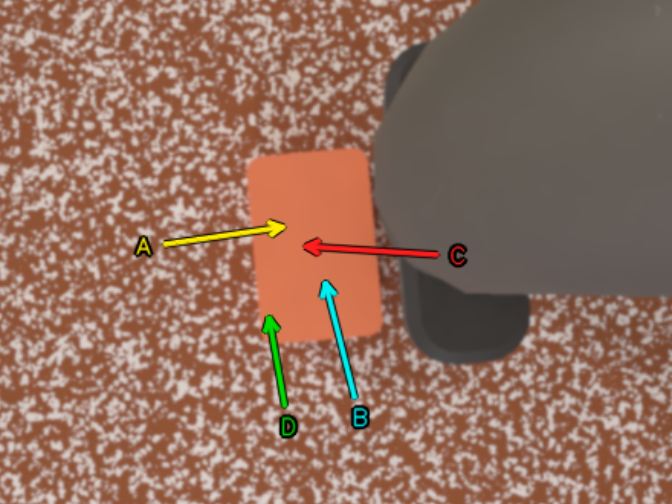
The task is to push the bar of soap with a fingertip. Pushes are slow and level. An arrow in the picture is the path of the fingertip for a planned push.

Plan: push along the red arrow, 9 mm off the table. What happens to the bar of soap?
It slides along with almost no turn.
